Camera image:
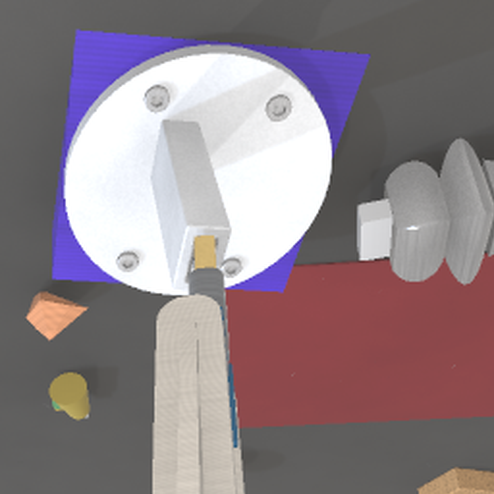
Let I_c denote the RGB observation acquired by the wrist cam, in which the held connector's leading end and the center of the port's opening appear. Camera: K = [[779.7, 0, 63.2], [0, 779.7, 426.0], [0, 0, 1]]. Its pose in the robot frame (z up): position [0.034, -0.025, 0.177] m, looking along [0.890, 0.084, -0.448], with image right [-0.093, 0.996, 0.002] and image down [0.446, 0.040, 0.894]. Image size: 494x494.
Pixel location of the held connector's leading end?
(203, 256)
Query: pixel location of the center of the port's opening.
(201, 260)
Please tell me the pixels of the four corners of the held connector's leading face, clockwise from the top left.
(194, 235), (214, 234), (213, 276), (193, 277)
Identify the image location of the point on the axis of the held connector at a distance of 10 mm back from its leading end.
(205, 285)
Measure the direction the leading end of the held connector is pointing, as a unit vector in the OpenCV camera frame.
[0.08, -0.78, 0.62]
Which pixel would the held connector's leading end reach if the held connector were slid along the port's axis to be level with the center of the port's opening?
(202, 253)
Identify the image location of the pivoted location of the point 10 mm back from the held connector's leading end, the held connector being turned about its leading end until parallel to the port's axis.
(210, 283)
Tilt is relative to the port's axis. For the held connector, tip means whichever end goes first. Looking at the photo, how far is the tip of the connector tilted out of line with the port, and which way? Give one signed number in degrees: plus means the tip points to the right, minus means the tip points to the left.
7°
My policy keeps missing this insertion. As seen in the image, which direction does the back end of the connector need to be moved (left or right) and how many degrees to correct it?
Right, 7 degrees
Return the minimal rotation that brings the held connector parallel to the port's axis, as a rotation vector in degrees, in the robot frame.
[-6, -5, -2]
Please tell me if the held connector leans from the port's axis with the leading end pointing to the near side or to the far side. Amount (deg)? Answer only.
Near side, 2°
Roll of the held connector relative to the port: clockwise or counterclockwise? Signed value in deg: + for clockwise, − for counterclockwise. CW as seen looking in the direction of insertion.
-12
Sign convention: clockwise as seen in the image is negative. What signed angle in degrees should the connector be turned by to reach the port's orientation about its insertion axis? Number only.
-12
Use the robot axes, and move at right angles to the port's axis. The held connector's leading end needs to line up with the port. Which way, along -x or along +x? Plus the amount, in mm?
+x, 2.0 mm
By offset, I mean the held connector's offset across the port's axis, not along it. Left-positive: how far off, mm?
-0.8 mm
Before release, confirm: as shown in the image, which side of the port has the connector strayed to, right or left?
Right
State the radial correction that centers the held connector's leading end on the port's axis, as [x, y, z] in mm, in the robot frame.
[2.0, 0.1, 0.6]
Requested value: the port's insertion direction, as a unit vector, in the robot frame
[0.28, 0.00, -0.96]
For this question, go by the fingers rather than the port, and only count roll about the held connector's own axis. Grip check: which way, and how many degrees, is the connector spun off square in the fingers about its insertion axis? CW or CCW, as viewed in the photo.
CW 9°
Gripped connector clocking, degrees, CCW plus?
-9°
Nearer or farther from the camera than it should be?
nearer
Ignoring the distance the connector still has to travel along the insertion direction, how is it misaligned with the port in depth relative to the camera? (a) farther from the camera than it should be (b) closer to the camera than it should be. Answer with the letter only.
b
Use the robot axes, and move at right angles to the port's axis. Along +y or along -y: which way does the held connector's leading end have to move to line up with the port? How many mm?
+y, 0.1 mm
